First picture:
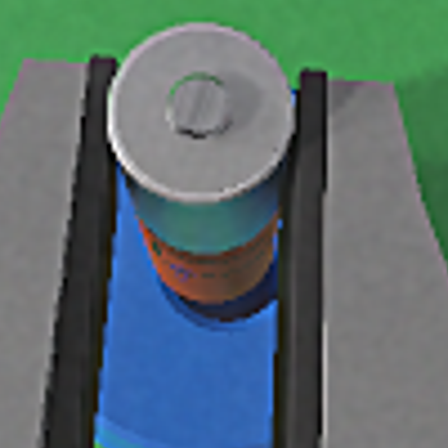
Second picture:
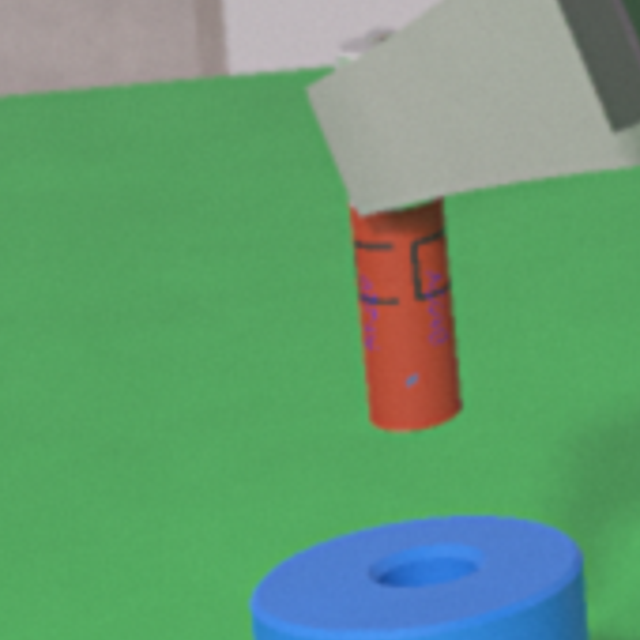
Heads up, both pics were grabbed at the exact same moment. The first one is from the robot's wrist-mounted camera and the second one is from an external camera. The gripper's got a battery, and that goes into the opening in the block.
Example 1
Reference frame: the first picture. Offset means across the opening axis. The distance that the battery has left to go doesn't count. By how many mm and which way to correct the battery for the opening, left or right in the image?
2.4 mm right
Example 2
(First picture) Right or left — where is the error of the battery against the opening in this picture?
Left
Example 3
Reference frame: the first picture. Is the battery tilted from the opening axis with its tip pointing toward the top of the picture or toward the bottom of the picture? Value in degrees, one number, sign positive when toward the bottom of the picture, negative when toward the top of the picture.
-1
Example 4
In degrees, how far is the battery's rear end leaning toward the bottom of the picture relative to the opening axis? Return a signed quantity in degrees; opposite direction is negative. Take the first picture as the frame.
+1
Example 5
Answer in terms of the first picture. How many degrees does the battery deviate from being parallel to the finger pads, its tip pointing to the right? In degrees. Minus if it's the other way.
+2
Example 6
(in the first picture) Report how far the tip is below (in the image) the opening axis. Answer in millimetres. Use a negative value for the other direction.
+1.5
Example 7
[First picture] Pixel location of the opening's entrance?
(227, 260)
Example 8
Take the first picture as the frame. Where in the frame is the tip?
(211, 240)
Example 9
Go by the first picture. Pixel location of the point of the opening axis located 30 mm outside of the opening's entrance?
(250, 193)
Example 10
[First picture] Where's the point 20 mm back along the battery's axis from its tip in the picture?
(207, 193)
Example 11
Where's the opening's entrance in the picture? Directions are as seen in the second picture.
(427, 565)
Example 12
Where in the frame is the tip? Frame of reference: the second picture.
(416, 416)
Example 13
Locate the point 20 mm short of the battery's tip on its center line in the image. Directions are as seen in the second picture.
(400, 248)
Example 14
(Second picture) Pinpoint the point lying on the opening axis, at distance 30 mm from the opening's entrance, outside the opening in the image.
(407, 311)
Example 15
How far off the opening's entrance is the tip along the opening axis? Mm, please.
18.5 mm
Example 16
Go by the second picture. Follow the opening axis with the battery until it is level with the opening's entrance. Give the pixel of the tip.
(429, 573)
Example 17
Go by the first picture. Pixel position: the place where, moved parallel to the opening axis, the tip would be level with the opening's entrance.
(202, 276)
